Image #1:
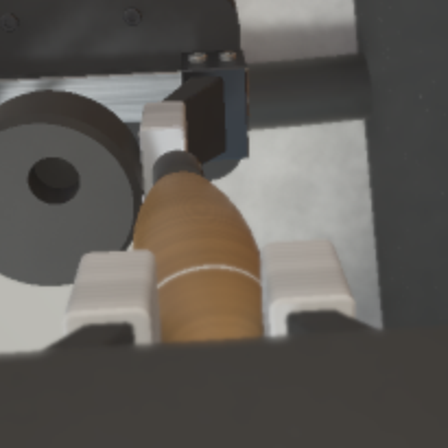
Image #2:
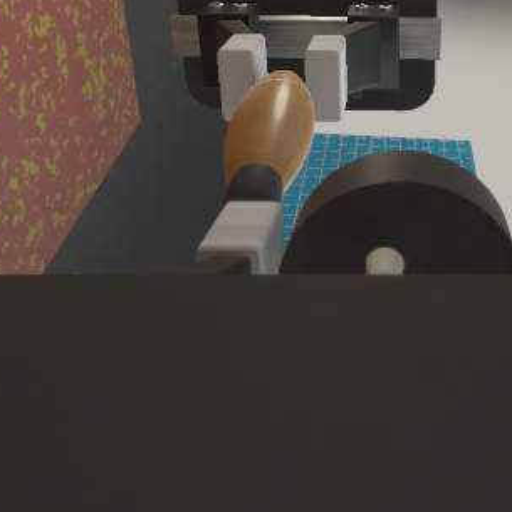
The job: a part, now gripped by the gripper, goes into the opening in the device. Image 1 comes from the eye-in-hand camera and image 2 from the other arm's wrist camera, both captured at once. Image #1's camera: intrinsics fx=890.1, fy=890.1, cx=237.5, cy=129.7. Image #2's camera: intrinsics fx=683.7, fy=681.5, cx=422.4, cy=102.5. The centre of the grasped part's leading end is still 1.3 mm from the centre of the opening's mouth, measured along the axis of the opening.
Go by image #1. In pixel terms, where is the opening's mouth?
[53, 181]
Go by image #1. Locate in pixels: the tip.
[176, 173]
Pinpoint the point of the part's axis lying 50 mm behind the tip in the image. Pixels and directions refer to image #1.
[198, 269]
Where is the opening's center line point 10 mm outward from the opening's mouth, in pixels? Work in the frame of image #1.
[46, 201]
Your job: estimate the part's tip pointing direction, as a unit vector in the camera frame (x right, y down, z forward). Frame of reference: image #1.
[-0.14, -0.26, 0.95]
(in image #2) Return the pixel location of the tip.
[250, 214]
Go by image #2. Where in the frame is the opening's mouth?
[388, 221]
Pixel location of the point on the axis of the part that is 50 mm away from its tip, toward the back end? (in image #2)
[274, 117]
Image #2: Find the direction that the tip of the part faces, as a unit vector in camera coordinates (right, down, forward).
[0.11, 0.36, -0.93]
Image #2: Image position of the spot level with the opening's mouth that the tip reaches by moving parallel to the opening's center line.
[248, 217]
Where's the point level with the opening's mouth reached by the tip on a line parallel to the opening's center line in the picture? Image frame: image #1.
[176, 171]
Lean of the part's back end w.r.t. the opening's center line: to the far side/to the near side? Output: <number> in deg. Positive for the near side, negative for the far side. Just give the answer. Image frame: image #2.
4
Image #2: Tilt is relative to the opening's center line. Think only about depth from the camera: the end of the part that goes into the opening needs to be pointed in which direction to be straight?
Toward the camera
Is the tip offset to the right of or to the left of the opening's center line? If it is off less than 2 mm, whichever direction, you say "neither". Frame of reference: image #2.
Left
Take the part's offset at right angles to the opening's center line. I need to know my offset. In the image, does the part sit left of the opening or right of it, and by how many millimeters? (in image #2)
Left of it, 25.6 mm
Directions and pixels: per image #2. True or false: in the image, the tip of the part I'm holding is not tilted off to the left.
True
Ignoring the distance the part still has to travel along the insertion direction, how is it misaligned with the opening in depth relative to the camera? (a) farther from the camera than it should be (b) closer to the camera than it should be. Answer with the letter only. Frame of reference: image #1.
b
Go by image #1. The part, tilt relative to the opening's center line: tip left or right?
Left
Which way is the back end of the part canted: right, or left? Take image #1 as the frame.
It's canted right.
